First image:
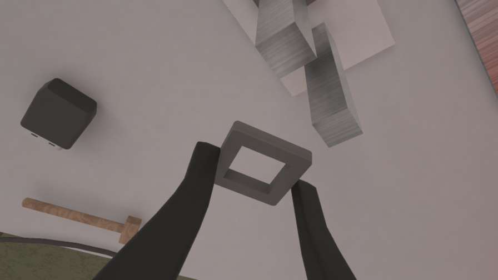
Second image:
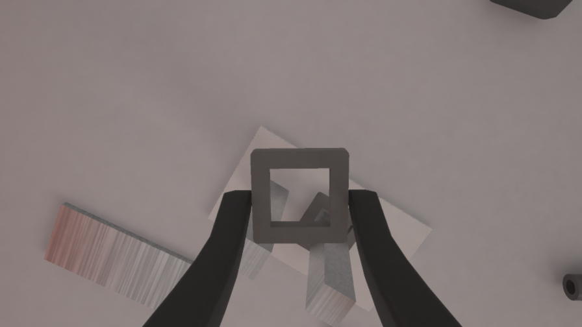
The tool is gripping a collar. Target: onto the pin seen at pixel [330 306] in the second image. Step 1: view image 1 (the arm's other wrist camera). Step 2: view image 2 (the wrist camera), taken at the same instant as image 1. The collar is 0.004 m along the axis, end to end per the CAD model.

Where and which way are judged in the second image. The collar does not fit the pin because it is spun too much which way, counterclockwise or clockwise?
counterclockwise

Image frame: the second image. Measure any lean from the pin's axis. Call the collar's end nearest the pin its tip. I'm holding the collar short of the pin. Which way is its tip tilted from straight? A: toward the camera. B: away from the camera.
B

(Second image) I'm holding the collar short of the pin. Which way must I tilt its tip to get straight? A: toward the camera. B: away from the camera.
A

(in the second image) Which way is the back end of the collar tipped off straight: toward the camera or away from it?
The back end is tipped toward the camera.

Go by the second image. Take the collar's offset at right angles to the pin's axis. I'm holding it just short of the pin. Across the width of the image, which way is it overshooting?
To the left.

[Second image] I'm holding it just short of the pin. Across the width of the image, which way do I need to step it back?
To the right.

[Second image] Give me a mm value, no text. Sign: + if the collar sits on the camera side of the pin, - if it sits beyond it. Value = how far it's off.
32.9

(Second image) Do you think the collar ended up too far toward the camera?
Yes

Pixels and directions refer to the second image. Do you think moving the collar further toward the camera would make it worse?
Yes

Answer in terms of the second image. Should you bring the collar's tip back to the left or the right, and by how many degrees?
The right, 4.1°
